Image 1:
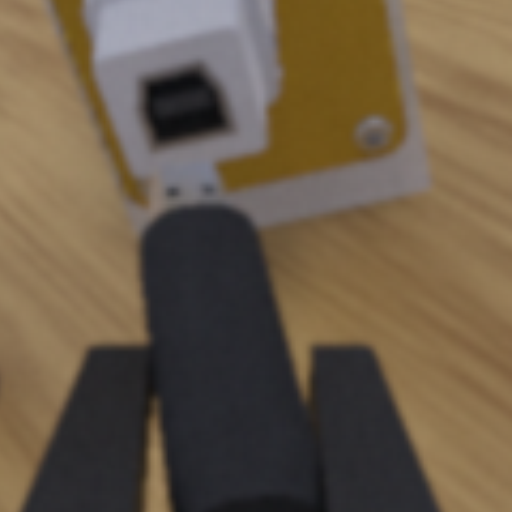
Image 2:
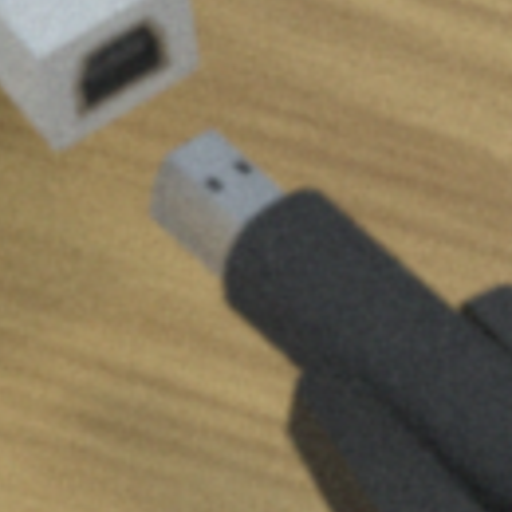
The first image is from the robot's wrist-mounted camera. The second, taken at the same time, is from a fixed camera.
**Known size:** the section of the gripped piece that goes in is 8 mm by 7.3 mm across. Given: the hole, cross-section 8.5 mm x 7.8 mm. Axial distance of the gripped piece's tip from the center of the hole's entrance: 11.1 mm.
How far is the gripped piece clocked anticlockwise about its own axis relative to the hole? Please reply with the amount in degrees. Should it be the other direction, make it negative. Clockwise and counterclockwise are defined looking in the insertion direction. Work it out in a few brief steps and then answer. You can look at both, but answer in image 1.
Across its tip, its midline runs from [148, 195] to [223, 190]
Matched to the hole, that would run from [150, 203] to [222, 181]
So it's rolled about 15° clockwise
Final answer: -15
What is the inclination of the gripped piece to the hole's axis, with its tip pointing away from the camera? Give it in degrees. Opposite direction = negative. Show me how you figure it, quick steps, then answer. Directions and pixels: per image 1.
If it were straight, the gripped piece would be seen about 34° from end-on
It's seen about 32° from end-on
Its rear end leans 34 - 32 = 2° nearer to the camera, so its tip points further from the camera
Final answer: 2
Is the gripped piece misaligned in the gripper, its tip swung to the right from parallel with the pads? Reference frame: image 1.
No
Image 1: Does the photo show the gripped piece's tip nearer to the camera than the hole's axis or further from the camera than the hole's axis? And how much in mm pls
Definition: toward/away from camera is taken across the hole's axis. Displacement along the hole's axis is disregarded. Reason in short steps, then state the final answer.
Image 1: tip at [185, 192], hole at [182, 106]
Image 2: tip at [183, 167], hole at [120, 63]
Let g be the gap along the axis, d the offset away from image 1's camera, and s the offset to the right in image 1
s ≈ 0.7 mm
In image 1 it looks 8.8 mm out along the axis: 0.49 g + 0.87 d = 8.8
In image 2 it looks 11.3 mm out along the axis: 0.85 g + 0.44 d + 0.3 s = 11.3
Solving: g = 11.0 mm, d = 3.9 mm
Final answer: 3.9 mm further
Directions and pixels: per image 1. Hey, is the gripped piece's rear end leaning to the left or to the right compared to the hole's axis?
Right
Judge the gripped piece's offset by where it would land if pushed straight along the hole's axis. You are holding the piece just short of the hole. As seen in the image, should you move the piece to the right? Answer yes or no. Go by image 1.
No
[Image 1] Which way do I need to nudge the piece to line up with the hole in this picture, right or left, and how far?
Left, 0.7 mm
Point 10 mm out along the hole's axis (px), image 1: [180, 155]
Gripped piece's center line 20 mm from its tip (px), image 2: [327, 295]
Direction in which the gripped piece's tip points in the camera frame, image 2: [-0.74, -0.52, 0.43]
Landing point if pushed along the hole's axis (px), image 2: [119, 90]
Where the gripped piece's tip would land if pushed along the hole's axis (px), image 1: [187, 137]
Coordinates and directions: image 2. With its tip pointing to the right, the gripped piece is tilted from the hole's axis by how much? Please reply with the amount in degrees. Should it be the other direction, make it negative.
-7
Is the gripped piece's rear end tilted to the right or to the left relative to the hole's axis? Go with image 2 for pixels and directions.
Right
